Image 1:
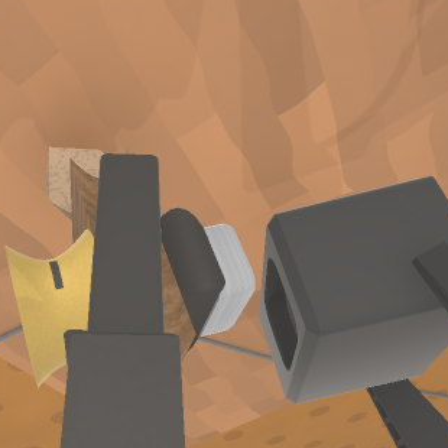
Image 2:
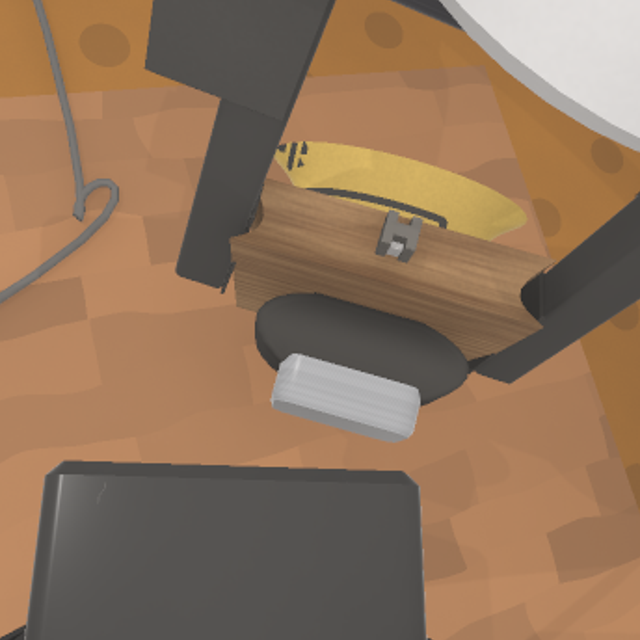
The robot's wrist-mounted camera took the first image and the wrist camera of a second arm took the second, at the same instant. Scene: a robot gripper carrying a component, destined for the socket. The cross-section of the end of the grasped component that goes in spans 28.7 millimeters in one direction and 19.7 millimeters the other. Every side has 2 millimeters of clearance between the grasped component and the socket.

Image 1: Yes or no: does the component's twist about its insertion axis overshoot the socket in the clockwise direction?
Yes

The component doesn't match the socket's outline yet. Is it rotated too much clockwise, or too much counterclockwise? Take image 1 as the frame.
It's rotated too much clockwise.

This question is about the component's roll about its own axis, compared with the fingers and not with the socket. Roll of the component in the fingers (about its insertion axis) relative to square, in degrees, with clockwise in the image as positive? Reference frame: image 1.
10°

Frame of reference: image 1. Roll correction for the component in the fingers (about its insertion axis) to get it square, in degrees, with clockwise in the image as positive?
-10°

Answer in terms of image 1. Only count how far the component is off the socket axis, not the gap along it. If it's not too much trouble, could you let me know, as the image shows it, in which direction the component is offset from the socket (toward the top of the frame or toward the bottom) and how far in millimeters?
Toward the top of the frame, 13.1 mm

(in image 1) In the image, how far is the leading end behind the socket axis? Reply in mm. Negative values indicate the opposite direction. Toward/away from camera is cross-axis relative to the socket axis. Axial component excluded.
-11.5

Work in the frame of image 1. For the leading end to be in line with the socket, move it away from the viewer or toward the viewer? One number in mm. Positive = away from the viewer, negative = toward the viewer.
11.5

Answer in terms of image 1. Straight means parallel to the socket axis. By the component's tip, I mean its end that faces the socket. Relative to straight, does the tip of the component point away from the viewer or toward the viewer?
away

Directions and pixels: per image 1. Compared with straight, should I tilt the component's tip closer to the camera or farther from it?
Closer to the camera.

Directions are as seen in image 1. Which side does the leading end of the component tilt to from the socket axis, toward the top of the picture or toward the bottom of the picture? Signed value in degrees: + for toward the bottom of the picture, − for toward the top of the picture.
0

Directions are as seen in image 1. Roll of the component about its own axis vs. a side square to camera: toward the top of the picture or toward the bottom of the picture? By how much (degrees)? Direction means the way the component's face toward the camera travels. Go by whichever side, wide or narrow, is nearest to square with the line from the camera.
25 degrees up

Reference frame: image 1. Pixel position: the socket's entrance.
[279, 316]

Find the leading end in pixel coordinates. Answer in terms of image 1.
[229, 278]

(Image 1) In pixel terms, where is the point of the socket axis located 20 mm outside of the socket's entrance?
[209, 332]

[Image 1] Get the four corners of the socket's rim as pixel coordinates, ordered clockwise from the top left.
[269, 251], [299, 330], [287, 374], [264, 305]

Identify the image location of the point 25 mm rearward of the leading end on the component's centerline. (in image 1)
[138, 298]

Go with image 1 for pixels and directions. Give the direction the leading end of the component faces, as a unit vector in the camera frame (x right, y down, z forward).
[0.95, -0.21, 0.22]

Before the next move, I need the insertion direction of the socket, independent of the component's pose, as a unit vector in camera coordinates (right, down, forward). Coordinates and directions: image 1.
[0.97, -0.23, -0.05]

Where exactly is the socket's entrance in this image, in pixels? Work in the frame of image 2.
[260, 476]

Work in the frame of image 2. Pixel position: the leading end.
[337, 422]

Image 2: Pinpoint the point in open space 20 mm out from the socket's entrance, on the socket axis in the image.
[262, 372]

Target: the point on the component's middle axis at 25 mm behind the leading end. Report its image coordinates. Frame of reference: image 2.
[367, 308]

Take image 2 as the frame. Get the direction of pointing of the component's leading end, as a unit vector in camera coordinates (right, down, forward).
[-0.27, 0.94, -0.21]

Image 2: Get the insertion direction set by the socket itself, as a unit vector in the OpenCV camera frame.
[-0.02, 0.96, -0.30]

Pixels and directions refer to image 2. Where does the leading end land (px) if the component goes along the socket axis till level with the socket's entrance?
[337, 482]

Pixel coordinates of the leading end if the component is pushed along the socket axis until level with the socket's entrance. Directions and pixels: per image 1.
[275, 267]

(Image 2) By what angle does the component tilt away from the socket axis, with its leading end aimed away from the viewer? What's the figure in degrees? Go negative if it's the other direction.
5

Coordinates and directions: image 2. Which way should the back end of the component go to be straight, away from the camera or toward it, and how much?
Away from the camera, 5 degrees.

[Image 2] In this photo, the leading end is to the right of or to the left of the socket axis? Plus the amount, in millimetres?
14.9 mm right

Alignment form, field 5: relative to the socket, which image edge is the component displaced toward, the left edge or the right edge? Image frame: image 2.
Right edge
